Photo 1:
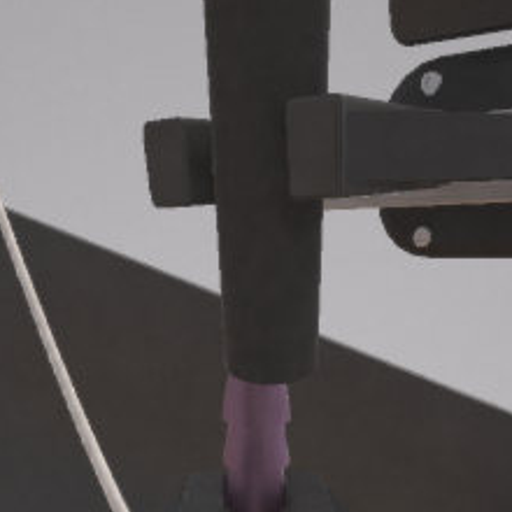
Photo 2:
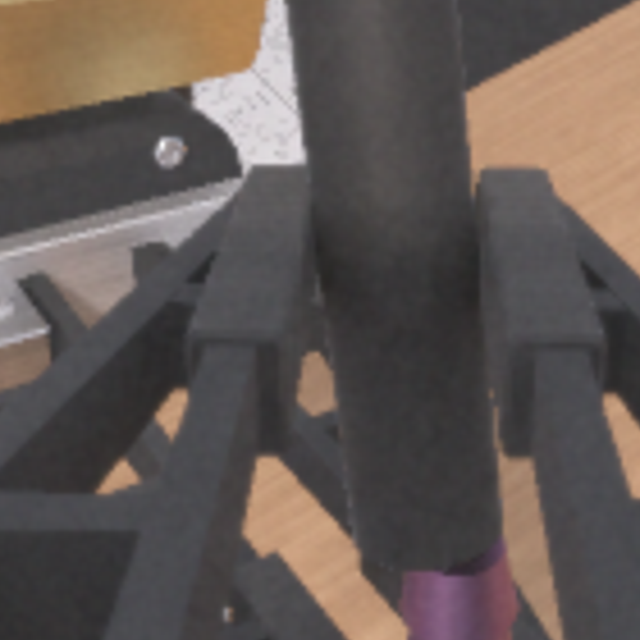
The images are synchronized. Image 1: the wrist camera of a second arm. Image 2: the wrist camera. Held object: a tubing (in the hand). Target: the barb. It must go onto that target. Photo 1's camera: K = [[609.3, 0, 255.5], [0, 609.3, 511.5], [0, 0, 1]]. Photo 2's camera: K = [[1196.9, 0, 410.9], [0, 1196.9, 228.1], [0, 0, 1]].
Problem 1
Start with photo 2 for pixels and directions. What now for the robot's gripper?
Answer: Tilt the tubing's back end 5° right and 10° towards the camera, pivoting on its leading end. Shift the tubing 2.7 mm right. Then push it straight on.
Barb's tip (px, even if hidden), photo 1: x=256, y=372
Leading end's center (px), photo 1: x=271, y=365
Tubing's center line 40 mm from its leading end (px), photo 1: x=267, y=15
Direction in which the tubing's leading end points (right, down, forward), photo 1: [0.03, 0.80, 0.60]
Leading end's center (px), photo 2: x=428, y=532
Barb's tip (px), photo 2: x=458, y=544
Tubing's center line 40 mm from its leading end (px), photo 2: x=380, y=87
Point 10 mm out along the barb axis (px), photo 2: x=457, y=452
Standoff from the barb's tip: 1.3 mm
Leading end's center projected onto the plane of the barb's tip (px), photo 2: x=428, y=543
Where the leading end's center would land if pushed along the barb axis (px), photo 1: x=271, y=374
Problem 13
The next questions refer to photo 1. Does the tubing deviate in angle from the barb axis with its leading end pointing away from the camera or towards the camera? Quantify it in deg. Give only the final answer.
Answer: Away, 11°
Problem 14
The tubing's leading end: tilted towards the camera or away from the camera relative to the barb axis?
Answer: Away
